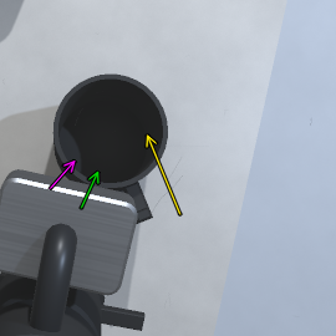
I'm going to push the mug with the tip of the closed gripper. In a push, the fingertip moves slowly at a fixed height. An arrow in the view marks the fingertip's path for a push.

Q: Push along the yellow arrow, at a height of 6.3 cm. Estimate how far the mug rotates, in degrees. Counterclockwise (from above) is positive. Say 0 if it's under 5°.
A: 22
